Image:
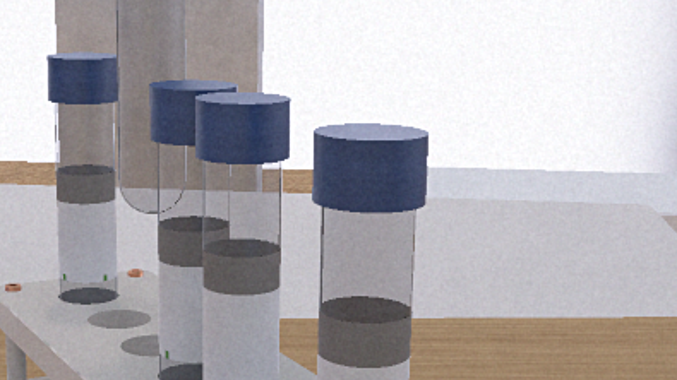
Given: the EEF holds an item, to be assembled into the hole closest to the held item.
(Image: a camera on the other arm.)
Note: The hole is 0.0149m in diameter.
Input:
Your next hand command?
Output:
It's lined up and straight, so guide it straight in.
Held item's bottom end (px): [152, 212]
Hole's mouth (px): [154, 345]
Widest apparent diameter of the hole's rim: 68 px
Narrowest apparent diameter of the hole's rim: 22 px
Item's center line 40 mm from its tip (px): [150, 22]
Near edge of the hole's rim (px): [154, 356]
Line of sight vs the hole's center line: 71°
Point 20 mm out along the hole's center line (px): [153, 257]
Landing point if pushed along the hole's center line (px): [153, 345]
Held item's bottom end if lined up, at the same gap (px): [153, 212]
